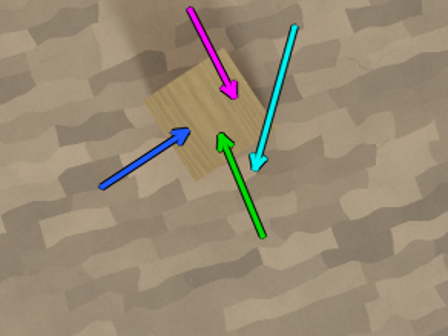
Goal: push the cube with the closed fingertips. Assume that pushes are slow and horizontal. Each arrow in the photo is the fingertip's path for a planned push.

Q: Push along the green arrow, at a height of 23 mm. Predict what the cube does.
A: It slides along with almost no turn.
